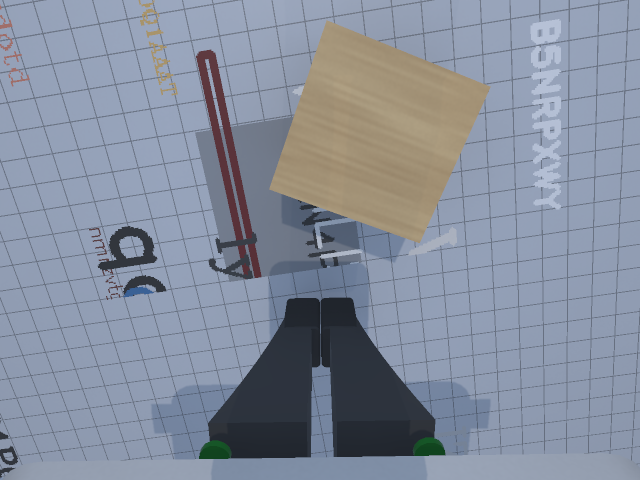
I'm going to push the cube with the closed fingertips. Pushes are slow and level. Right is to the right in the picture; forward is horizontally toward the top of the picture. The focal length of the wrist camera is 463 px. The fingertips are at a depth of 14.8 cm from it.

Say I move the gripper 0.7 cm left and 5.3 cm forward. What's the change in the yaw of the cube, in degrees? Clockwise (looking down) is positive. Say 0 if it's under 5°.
24

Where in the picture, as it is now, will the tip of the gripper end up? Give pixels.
(294, 146)

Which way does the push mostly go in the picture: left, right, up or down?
up

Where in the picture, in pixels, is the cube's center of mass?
(367, 133)

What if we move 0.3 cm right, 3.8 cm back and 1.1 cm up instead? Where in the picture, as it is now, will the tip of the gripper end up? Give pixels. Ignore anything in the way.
(330, 440)
